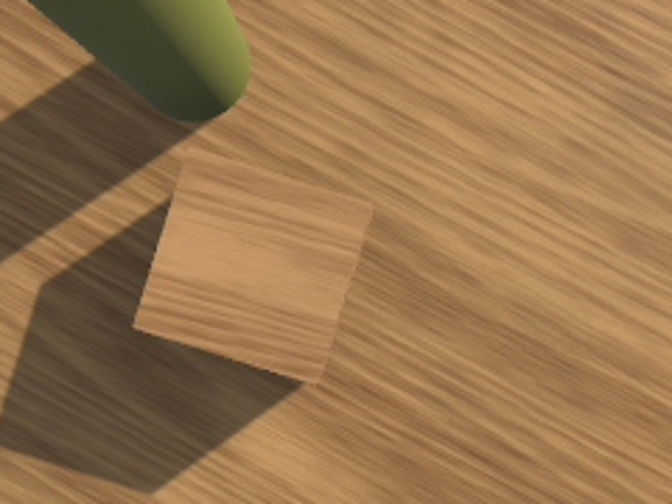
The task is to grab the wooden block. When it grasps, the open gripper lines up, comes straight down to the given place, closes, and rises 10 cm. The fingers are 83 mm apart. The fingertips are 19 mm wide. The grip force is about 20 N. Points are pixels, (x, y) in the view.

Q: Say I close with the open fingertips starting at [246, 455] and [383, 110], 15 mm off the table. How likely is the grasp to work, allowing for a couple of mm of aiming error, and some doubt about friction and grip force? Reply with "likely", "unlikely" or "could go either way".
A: likely
